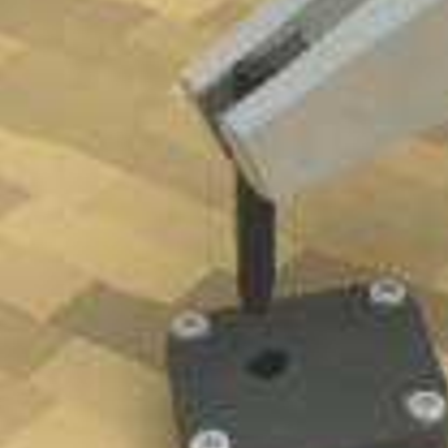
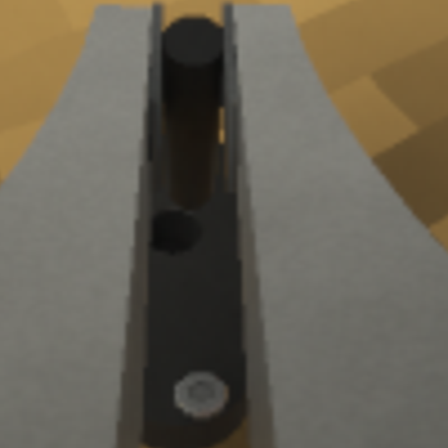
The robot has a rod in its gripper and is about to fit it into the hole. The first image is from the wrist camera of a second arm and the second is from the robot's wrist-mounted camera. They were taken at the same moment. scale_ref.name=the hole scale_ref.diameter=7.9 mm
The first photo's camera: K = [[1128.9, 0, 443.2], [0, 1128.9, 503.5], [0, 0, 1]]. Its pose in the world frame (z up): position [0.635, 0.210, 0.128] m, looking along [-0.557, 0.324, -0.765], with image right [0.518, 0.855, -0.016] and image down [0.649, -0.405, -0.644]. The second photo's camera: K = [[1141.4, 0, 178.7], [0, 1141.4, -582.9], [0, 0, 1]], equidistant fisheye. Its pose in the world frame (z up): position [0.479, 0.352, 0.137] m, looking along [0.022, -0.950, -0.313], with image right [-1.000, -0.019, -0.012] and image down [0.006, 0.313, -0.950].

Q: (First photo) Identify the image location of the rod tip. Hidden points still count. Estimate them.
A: [255, 309]

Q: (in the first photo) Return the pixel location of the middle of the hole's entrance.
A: [266, 362]

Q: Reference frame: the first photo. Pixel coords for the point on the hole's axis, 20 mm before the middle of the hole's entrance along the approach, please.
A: [251, 276]

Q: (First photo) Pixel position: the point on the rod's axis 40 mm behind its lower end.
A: [255, 95]

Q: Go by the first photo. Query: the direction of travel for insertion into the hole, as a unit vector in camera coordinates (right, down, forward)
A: [0.02, 0.64, 0.76]

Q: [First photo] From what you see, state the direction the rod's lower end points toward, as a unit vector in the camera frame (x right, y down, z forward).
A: [-0.11, 0.71, 0.69]

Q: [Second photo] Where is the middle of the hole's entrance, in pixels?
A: [173, 230]

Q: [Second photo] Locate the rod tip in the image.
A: [190, 196]

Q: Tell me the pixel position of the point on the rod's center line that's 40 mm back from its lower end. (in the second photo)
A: [193, 59]

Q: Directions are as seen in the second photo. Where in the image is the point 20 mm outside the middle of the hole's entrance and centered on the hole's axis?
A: [170, 157]

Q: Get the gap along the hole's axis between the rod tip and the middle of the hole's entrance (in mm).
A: 10.7 mm

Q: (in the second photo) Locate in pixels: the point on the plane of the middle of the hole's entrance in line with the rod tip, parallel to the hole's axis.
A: [190, 233]

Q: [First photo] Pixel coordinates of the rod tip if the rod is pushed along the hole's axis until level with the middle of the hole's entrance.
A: [263, 353]

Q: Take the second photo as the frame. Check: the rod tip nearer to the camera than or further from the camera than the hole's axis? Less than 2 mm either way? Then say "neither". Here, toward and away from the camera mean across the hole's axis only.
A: neither

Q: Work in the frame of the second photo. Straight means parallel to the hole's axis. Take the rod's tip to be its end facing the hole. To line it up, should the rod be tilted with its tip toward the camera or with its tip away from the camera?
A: Tilt it 9° with its tip toward the camera.

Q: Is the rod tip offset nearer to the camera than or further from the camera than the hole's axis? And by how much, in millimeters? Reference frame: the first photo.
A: further, 2.6 mm
